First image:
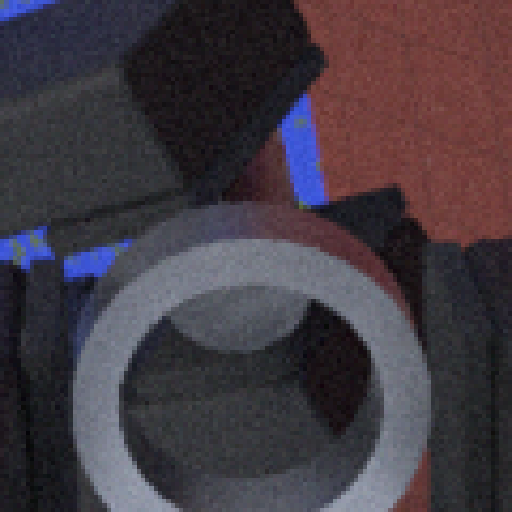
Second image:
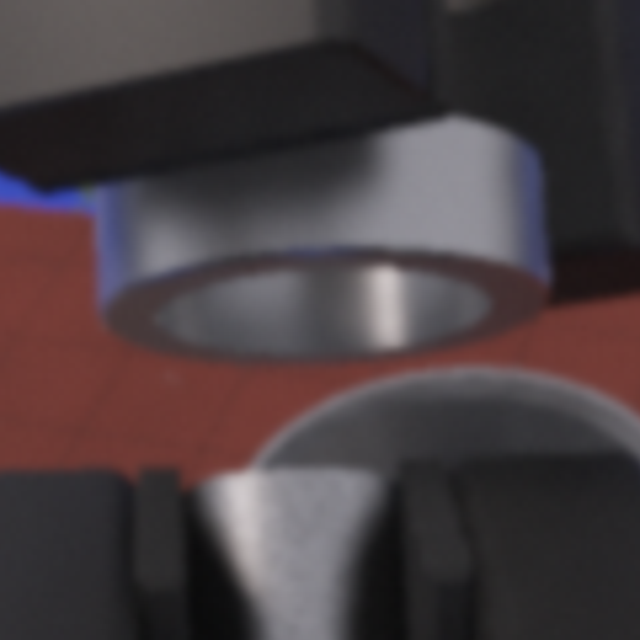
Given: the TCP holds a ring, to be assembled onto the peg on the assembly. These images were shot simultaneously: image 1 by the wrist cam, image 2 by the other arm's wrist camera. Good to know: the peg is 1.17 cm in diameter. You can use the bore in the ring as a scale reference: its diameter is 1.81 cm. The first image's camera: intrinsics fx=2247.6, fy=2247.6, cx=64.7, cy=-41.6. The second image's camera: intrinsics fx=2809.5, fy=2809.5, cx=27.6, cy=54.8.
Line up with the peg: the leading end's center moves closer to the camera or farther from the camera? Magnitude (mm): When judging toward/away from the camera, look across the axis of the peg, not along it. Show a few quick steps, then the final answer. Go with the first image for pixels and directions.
The first image: leading end at (244, 362), peg at (235, 280)
The second image: leading end at (323, 313), peg at (291, 491)
Let g be the gap along the axis, d the offset away from the first image's camera, and s the offset to the right in the first image
s ≈ -0.2 mm
In the first image it looks 5.8 mm out along the axis: 0.37 g + 0.93 d = 5.8
In the second image it looks 9.5 mm out along the axis: 0.98 g + 0.06 d - 0.18 s = 9.5
Solving: g = 9.5 mm, d = 2.5 mm
=> 2.5 mm closer

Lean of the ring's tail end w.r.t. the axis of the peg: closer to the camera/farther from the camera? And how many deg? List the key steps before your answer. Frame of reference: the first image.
If it were straight, the ring would be seen about 24° from end-on
It's seen about 24° from end-on
Its tail end leans 24 - 24 = 0°
=> 0°
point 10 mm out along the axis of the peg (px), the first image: (243, 332)
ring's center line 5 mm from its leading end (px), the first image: (248, 391)
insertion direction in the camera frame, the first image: [0.02, -0.24, 0.97]
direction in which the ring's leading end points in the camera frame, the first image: [0.02, -0.24, 0.97]
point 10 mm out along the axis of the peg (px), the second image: (281, 311)
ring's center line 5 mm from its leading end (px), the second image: (318, 226)
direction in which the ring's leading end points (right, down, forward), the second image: [0.02, 0.94, -0.34]
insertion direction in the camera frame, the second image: [0.02, 0.94, -0.34]
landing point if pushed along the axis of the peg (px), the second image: (333, 486)
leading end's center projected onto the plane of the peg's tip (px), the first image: (237, 310)
